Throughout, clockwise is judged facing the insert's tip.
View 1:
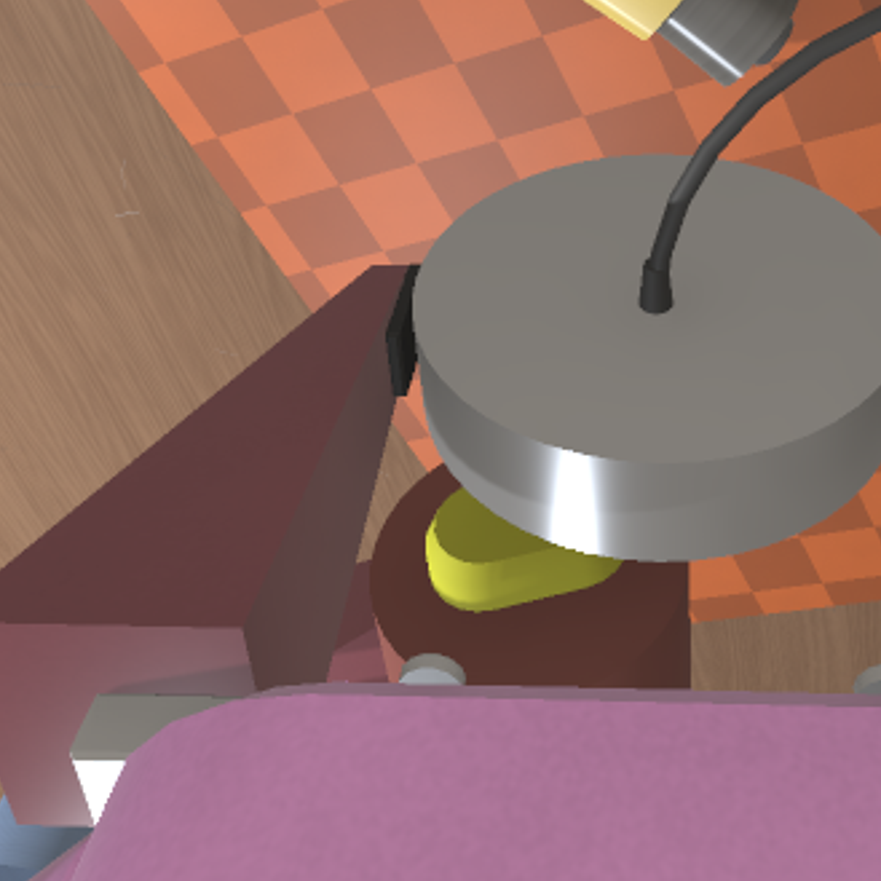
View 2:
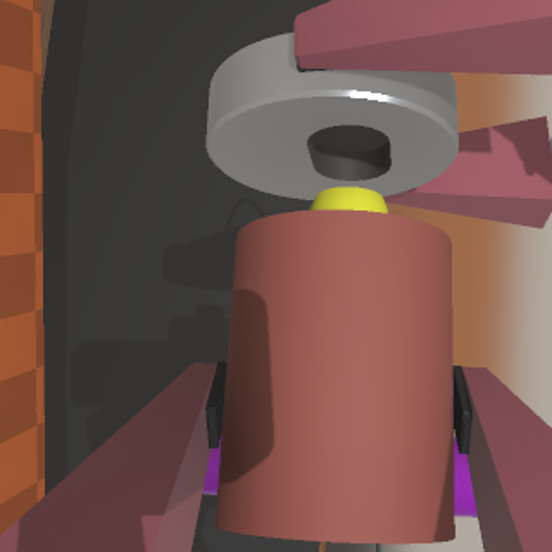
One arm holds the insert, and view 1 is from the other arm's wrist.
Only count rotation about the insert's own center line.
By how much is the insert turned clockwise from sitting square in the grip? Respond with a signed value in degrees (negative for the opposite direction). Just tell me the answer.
-11

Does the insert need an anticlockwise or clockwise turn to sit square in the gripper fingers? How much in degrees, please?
11° clockwise
